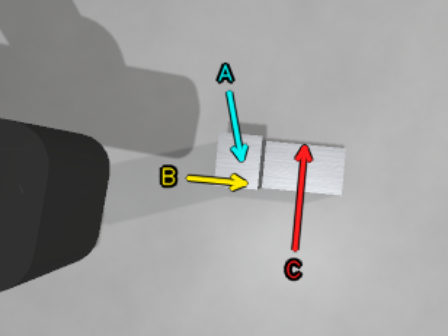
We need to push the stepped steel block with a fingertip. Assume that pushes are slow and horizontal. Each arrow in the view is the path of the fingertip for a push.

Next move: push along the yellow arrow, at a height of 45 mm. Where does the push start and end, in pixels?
From (188, 178) to (244, 183)

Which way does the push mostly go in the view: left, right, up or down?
right

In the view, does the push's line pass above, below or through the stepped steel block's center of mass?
Below it

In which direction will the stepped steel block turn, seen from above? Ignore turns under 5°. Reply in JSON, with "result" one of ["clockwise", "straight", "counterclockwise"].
{"result": "counterclockwise"}
